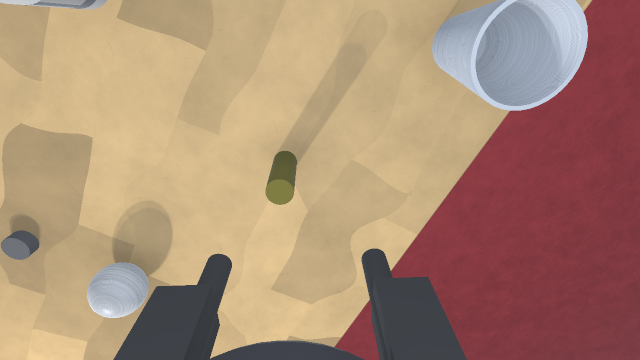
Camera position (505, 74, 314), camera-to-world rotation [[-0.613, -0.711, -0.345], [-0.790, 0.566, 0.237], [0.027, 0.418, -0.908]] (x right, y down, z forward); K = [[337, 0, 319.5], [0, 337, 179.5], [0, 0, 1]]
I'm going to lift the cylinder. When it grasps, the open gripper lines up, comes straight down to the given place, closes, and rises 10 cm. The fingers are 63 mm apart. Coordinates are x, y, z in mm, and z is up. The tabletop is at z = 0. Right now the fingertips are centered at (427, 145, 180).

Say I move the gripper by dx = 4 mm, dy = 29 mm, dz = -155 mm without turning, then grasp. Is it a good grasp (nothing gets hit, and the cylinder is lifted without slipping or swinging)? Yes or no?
Yes

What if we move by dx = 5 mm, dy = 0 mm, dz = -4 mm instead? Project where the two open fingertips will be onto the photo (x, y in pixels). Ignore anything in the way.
(226, 250) and (353, 246)

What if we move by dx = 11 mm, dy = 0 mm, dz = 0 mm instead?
(216, 247) and (347, 243)
